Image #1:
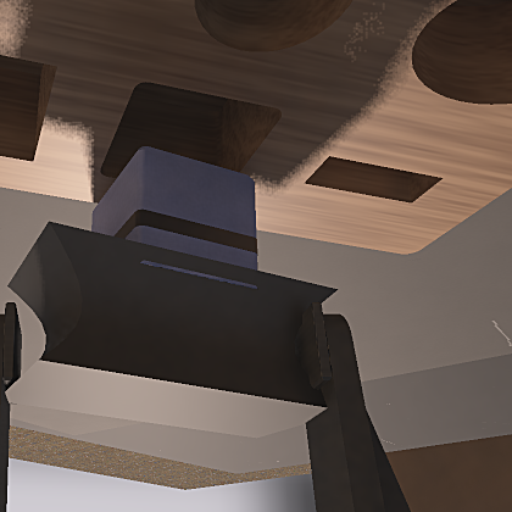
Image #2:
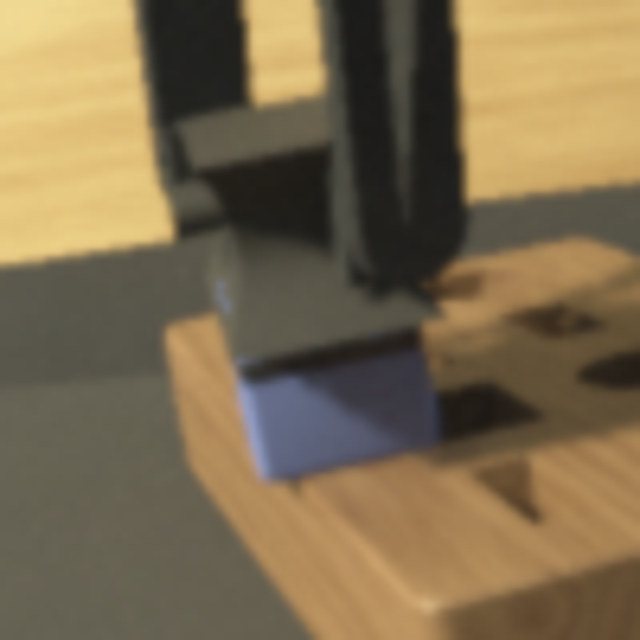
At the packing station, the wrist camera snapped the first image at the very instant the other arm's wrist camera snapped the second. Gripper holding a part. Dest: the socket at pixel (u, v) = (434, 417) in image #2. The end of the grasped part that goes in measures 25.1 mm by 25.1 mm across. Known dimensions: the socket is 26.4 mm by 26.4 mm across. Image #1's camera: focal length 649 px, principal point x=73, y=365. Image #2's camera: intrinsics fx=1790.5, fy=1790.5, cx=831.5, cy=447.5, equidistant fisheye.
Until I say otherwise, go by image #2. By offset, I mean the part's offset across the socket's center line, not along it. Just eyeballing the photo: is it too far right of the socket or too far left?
It's too far left.

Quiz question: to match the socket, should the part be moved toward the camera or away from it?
Away from it

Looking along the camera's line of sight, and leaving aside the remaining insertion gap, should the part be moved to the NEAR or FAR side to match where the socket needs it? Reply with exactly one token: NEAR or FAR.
FAR
